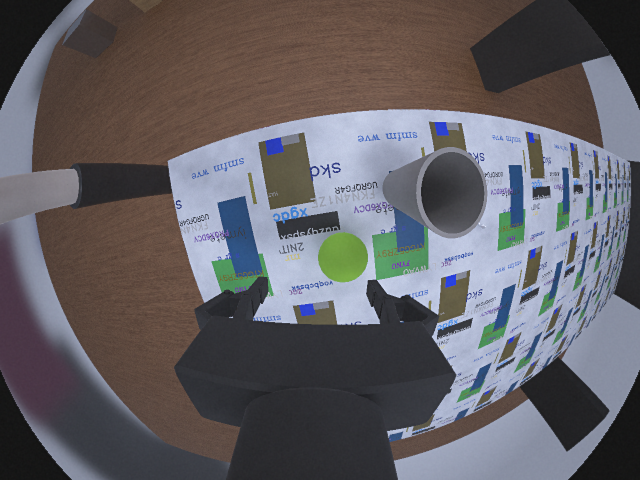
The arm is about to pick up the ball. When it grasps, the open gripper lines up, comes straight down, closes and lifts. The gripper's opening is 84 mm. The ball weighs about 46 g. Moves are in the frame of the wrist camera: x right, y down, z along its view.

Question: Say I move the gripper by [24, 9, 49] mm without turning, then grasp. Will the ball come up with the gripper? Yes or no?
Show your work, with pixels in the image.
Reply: Open fingertips: [301, 283] and [378, 285]
Their height above the table: 33 mm
Way in: clear.
The fingers overlap it by 8 mm from their tips.
They only catch its edge, so the first finger pushes it aside.
Answer: No
